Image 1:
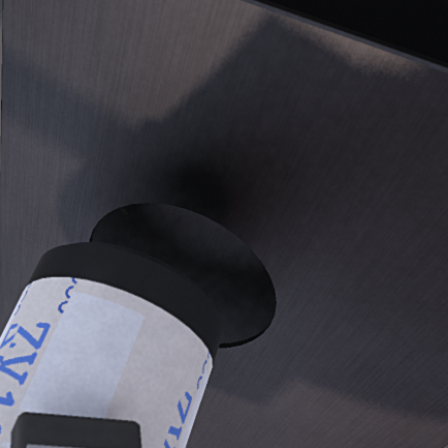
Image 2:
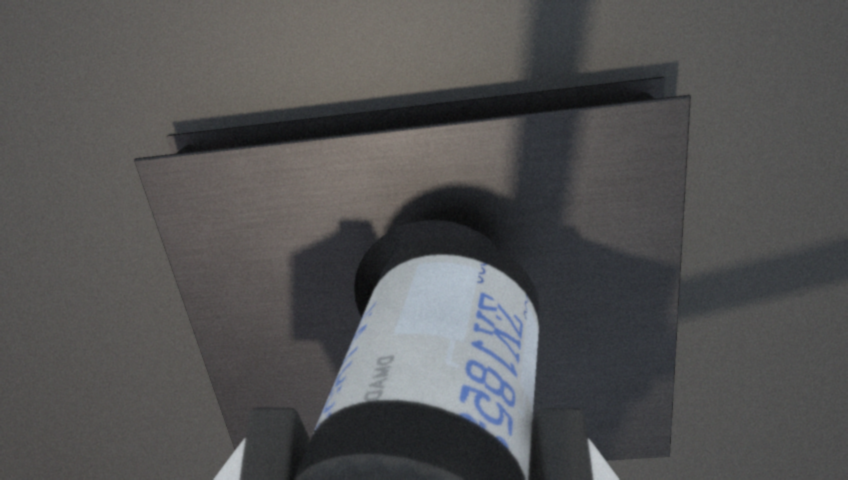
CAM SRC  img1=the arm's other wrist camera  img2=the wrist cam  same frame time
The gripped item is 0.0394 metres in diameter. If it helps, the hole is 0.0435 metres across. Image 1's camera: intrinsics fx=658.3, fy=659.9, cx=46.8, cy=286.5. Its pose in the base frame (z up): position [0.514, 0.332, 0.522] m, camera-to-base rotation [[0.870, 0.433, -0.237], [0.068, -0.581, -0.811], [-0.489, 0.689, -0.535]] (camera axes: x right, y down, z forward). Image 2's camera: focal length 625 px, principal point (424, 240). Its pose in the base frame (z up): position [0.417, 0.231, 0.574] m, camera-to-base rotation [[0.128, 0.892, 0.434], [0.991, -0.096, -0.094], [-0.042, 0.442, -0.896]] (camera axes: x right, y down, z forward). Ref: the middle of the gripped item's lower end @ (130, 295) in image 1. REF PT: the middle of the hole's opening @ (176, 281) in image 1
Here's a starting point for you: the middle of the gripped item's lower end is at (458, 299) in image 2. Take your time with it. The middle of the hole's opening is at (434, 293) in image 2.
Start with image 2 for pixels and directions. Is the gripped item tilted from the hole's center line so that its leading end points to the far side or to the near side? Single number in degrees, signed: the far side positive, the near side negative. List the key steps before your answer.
If it were straight, the gripped item would be seen about 32° from end-on
It's seen about 40° from end-on
Its rear end leans 40 - 32 = 8° to the far side, so its leading end points to the near side
=> -8
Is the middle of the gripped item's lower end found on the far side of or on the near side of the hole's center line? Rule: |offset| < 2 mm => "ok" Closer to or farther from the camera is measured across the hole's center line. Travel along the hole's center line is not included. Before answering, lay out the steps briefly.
Image 2: leading end at (458, 299), hole at (434, 293)
Image 1: leading end at (130, 295), hole at (176, 281)
Let g be the gap along the axis, d the offset away from image 2's camera, and s the offset to the right in image 2
s ≈ 6.1 mm
In image 2 it looks 1.1 mm out along the axis: 0.52 g + 0.85 d - 0.03 s = 1.1
In image 1 it looks 6.9 mm out along the axis: 0.78 g + 0.03 d - 0.62 s = 6.9
Solving: g = 14.0 mm, d = -7.0 mm
=> near side
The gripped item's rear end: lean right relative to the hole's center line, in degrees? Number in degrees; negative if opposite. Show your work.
Leading end at (458, 299)
50 mm back along its center line: (415, 474)
If it were straight, that would be at (460, 452)
The difference has a component of 44.2 px left
At about 5.71 px/mm, that's 44.2 / 5.71 = 7.7 mm
Its rear end leans asin(7.7 / 50) = 9° that way, so its leading end points right
=> -9
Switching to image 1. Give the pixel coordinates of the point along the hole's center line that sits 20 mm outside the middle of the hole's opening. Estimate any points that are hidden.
(139, 348)
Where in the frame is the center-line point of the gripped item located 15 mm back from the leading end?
(103, 359)
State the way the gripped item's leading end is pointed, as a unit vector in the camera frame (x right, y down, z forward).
[0.40, -0.82, 0.41]
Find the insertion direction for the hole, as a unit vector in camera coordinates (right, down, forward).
[0.49, -0.69, 0.54]
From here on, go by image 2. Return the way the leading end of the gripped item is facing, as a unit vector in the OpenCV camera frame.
[0.20, -0.55, 0.81]
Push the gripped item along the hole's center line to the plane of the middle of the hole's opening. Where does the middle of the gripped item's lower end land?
(457, 271)
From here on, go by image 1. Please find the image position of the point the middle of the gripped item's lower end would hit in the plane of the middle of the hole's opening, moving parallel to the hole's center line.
(157, 249)
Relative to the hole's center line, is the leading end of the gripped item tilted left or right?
left
